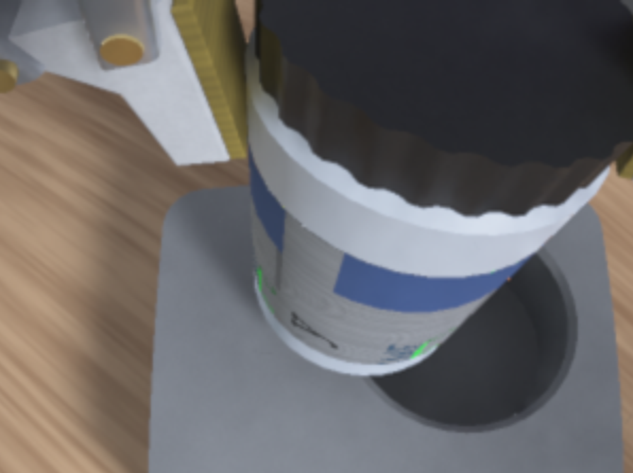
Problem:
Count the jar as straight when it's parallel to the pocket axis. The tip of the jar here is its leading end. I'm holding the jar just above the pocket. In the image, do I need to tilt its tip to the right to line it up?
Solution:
Yes
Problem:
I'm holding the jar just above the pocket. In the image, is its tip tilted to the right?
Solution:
No
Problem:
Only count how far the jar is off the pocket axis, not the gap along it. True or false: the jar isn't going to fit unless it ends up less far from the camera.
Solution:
True
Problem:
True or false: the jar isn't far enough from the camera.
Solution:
False
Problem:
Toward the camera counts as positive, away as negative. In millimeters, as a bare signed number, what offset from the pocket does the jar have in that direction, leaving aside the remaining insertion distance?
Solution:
-1.5
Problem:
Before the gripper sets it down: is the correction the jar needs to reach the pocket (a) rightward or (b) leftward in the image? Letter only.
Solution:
a
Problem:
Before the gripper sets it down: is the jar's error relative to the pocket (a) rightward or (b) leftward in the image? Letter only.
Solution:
b
